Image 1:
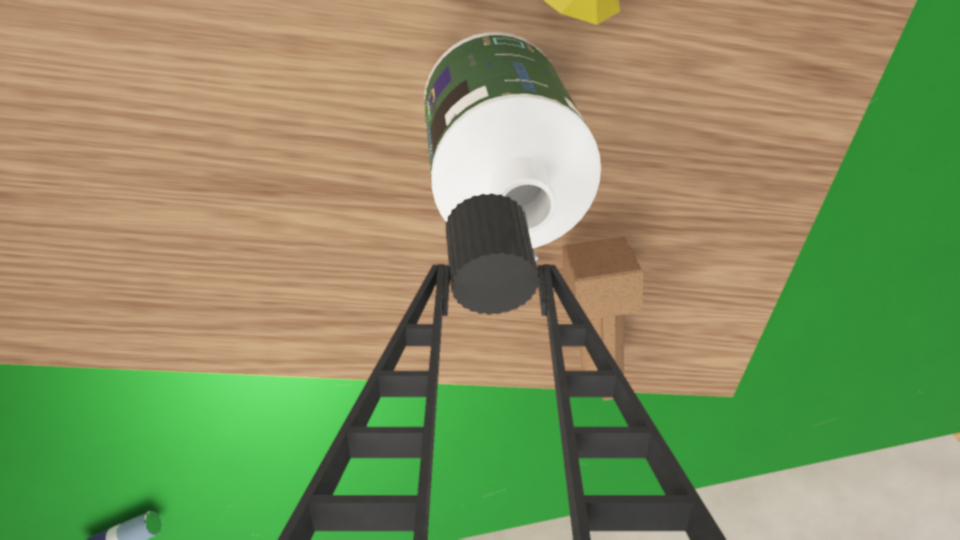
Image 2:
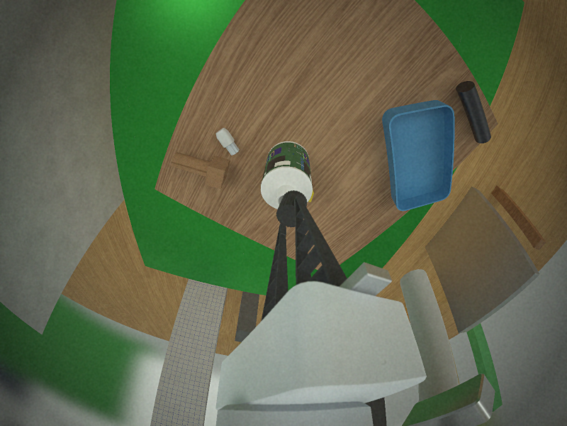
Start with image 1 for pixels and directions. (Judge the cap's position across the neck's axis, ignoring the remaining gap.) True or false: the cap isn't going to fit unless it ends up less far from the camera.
False

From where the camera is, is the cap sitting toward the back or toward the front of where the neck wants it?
front

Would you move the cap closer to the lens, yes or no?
No

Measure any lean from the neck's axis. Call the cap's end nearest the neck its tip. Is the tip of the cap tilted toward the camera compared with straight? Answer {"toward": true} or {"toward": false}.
{"toward": true}

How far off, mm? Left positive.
13.3 mm

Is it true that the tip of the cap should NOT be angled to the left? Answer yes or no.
no

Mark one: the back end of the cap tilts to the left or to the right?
left

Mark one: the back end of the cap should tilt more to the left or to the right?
right
